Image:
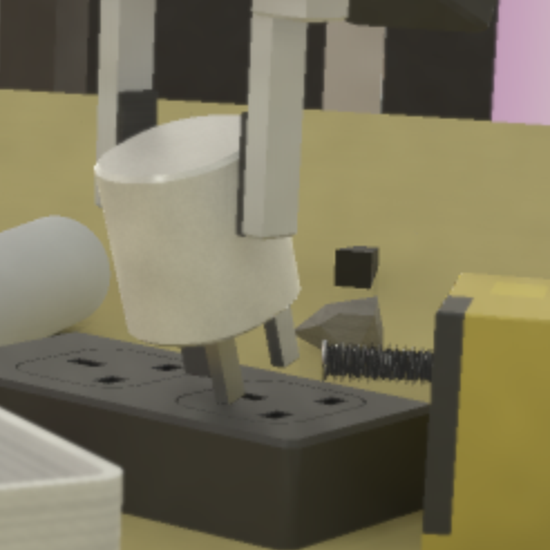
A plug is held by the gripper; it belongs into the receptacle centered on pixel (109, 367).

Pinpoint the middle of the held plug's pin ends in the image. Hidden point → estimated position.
(227, 377)
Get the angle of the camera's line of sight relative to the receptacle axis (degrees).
78
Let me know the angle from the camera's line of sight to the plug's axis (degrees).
68
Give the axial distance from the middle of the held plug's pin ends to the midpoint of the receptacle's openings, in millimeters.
3.4
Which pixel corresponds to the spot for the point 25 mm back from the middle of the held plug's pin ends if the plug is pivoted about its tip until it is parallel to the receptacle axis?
(232, 275)
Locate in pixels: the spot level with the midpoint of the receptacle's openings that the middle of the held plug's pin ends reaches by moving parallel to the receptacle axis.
(227, 390)
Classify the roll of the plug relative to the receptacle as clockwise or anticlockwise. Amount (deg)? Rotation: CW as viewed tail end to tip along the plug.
1° clockwise
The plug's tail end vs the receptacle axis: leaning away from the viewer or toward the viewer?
toward
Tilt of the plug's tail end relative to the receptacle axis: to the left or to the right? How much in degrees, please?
13° left
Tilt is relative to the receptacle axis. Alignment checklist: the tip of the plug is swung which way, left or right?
right
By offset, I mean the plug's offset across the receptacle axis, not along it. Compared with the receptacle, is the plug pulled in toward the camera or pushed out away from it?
Pulled in
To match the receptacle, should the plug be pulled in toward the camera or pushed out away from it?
Pushed out
